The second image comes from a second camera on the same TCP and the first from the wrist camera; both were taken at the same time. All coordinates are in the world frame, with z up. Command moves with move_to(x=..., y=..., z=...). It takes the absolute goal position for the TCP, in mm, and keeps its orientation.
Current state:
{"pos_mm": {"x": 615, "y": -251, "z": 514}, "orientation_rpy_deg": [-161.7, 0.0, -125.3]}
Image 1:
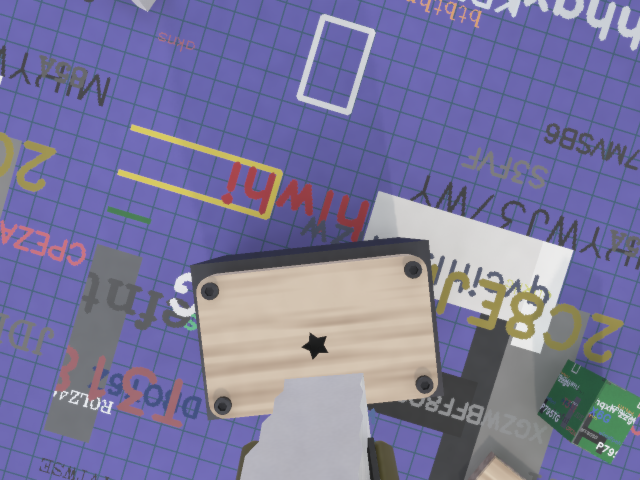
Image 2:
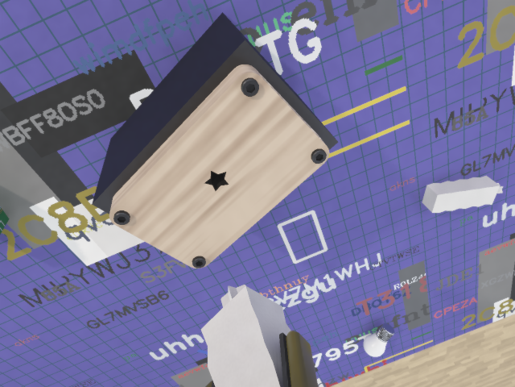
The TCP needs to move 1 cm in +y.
move_to(x=615, y=-241, z=514)

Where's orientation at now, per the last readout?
[-161.7, 0.0, -125.3]
